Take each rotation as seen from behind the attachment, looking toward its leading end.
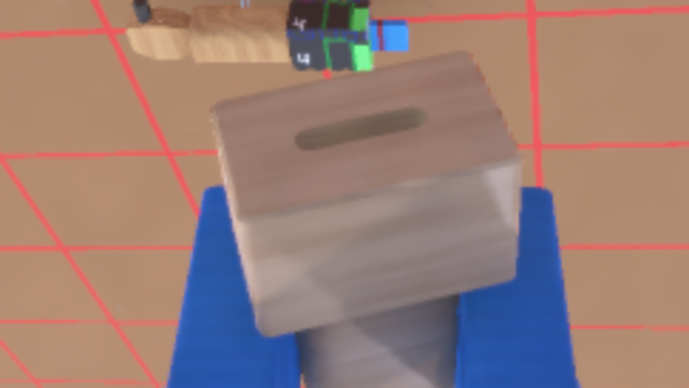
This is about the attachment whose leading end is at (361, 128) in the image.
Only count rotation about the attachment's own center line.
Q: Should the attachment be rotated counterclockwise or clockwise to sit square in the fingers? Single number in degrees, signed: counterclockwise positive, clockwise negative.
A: 16
